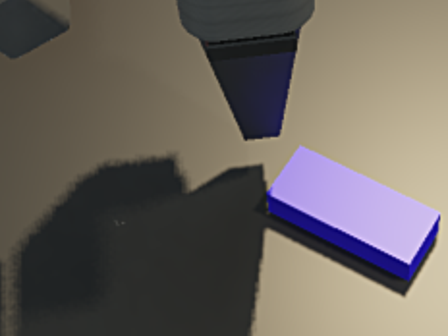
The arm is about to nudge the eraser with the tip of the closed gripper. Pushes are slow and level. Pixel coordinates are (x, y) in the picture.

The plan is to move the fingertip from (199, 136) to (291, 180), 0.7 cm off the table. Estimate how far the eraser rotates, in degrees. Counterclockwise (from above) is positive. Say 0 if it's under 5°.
0
